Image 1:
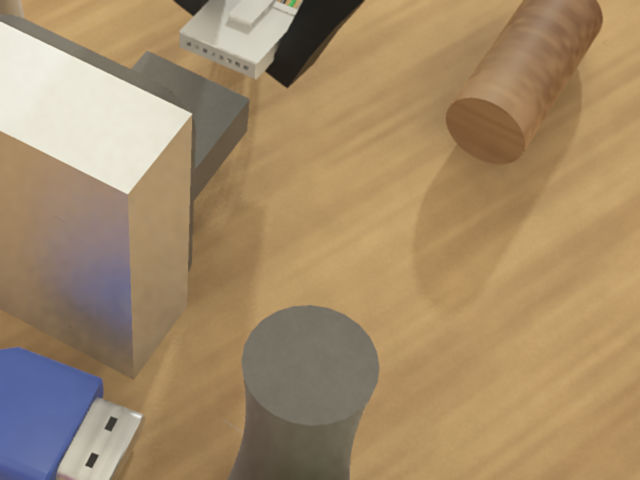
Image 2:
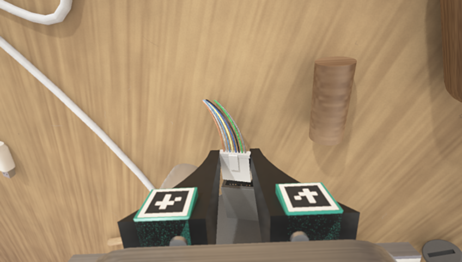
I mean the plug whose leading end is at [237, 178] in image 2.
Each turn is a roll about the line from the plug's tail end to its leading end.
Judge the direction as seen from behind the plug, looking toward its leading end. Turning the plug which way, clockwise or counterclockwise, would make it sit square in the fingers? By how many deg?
Counterclockwise, 17.5°
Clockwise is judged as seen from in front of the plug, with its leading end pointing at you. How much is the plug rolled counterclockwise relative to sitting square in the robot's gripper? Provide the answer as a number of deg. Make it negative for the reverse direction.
17.5
